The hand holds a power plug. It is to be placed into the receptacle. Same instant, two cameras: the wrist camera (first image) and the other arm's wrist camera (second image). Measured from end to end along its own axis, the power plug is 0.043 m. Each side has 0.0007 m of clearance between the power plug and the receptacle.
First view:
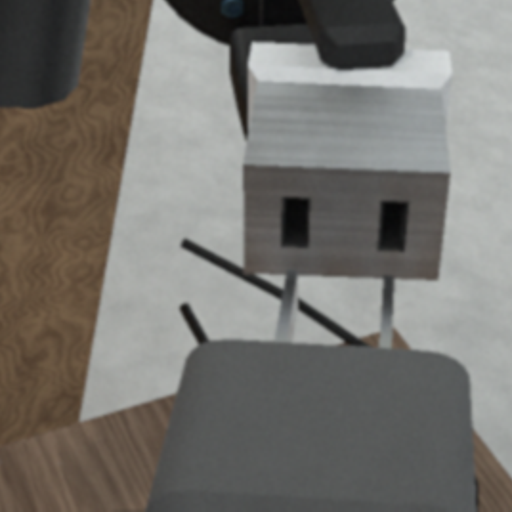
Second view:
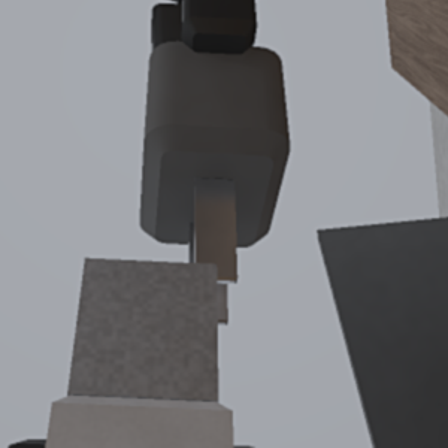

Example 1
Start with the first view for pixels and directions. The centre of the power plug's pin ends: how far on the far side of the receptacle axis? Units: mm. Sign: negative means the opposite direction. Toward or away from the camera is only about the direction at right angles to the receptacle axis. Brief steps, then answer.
The first view: leading end at (340, 288), receptacle at (344, 224)
The second view: leading end at (211, 303), receptacle at (148, 311)
Let g be the gap along the axis, d the offset away from the first view's camera, and s the offset to the right in the first view
s ≈ -0.2 mm
In the first view it looks 8.3 mm out along the axis: 0.65 g + 0.76 d = 8.3
In the second view it looks 1.7 mm out along the axis: 0.86 g - 0.51 s = 1.7
Solving: g = 1.9 mm, d = 9.3 mm
=> +9.3
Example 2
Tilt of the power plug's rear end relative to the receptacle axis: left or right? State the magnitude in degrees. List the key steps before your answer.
Leading end at (340, 288)
30 mm back along its center line: (319, 485)
If it were straight, that would be at (333, 487)
The difference has a component of 14.2 px left
At about 9.3 px/mm, that's 14.2 / 9.3 = 1.5 mm
Its rear end leans asin(1.5 / 30) = 3° that way, so its leading end points right
=> 3 deg left
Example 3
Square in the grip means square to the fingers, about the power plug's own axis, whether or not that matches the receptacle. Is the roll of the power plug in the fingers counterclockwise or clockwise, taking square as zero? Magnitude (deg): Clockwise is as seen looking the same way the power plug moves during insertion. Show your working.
Across its leading end, its midline runs from (287, 285) to (393, 291)
Square in the fingers, that would run from (287, 284) to (393, 292)
So it's rolled about 1° counterclockwise
=> 1 deg counterclockwise
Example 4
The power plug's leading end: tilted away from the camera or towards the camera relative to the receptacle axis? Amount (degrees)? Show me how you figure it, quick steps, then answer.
If it were straight, the power plug would be seen about 44° from end-on
It's seen about 44° from end-on
Its rear end leans 44 - 44 = 0°
=> 0 deg
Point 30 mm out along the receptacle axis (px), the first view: (338, 413)
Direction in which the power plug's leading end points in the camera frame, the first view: [0.04, -0.49, 0.87]
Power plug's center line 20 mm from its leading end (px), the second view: (210, 194)
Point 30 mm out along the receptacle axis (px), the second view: (157, 159)
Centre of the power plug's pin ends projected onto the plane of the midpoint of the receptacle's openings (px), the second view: (211, 314)
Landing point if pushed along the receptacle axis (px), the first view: (340, 278)
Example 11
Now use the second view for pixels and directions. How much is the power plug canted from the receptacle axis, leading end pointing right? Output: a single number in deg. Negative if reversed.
0
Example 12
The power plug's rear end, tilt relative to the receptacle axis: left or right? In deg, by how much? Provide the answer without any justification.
0 deg
